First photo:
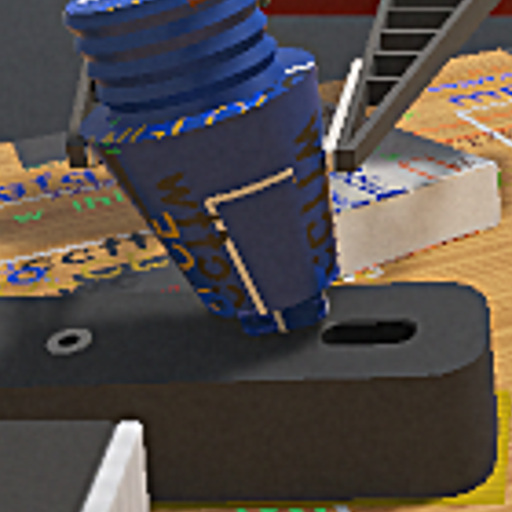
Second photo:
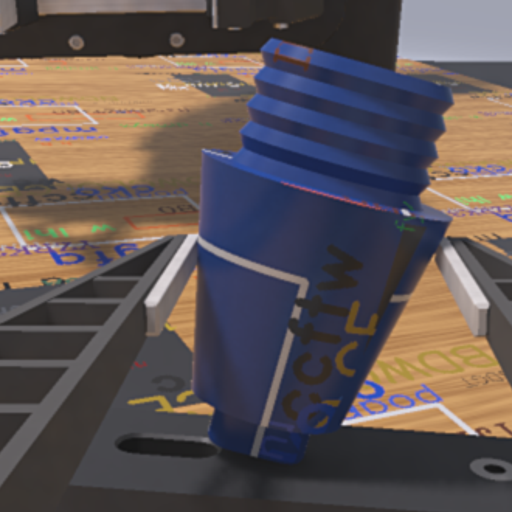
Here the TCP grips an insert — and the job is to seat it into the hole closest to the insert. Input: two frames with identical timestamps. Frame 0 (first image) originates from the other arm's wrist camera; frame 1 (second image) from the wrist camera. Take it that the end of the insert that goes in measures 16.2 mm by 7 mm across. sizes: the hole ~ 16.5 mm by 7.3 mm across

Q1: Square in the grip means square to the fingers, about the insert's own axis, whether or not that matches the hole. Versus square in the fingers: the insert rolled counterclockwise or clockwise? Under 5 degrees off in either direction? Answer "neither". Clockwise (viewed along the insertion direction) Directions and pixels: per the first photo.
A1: neither
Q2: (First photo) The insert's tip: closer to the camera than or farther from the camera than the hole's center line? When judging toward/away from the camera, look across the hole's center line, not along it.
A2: farther
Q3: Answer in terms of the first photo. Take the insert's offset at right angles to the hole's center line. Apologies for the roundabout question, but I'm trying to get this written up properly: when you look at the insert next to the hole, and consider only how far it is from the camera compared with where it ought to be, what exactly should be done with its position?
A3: Move it closer to the camera
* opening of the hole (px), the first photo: [367, 331]
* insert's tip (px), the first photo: [287, 320]
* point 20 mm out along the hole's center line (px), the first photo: [353, 231]
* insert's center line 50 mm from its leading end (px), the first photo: [184, 65]
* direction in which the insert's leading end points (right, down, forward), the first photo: [0.29, 0.83, 0.48]
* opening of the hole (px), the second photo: [168, 445]
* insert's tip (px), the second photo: [254, 447]
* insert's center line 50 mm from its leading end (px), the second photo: [336, 152]
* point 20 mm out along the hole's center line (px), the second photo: [174, 329]
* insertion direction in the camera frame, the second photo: [-0.08, 0.98, 0.17]
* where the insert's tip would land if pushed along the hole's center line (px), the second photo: [254, 456]
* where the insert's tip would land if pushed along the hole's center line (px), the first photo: [288, 327]
